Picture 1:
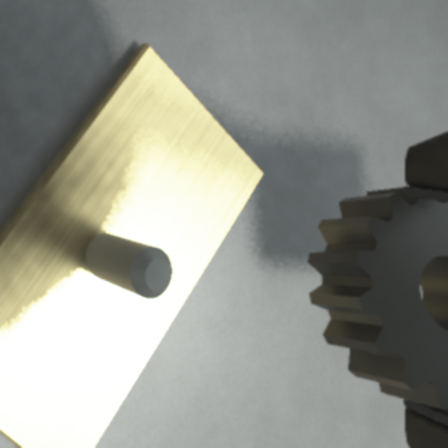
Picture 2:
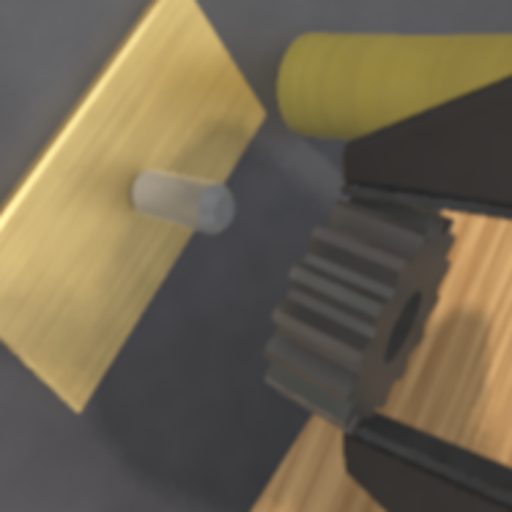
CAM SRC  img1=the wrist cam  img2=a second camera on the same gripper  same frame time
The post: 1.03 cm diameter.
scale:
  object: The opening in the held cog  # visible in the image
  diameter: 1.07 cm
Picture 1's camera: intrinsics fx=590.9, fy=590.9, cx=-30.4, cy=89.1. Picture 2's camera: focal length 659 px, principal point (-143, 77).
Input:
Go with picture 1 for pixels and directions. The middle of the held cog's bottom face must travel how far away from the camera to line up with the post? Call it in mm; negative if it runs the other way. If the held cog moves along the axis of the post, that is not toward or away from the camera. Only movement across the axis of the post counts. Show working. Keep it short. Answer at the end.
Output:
Picture 1: leading end at (394, 290), post at (158, 275)
Picture 2: leading end at (322, 289), post at (224, 210)
Let g be the gap along the axis, d the offset away from picture 1's camera, and s the offset downward in picture 1
s ≈ -9.1 mm
In picture 1 it looks 34.5 mm out along the axis: 0.65 g + 0.76 d + 0.04 s = 34.5
In picture 2 it looks 13.8 mm out along the axis: 0.84 g - 0.55 d + 0.04 s = 13.8
Solving: g = 30.1 mm, d = 20.2 mm
Answer: -20.2
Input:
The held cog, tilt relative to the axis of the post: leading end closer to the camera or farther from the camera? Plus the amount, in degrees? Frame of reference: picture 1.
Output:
farther, 13°
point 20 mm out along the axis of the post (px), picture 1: (239, 304)
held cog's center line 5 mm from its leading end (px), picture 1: (422, 292)
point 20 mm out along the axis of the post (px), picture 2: (334, 238)
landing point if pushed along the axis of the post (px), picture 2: (145, 233)
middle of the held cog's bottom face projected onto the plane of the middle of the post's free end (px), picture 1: (244, 252)
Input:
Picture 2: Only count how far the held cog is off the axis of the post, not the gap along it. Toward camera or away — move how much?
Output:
20.6 mm away from the camera.
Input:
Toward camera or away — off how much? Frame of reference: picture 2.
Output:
20.6 mm toward the camera.
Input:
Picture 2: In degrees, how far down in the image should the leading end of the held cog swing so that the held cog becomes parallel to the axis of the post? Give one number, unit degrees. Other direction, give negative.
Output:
+9
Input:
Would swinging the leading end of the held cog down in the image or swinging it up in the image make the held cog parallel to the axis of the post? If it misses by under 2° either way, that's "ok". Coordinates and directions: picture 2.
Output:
down
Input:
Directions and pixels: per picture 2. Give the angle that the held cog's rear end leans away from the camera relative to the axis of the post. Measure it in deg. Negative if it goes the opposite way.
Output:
+12
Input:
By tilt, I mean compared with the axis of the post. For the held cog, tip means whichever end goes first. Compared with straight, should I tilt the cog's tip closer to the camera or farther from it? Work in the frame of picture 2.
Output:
Farther from the camera.
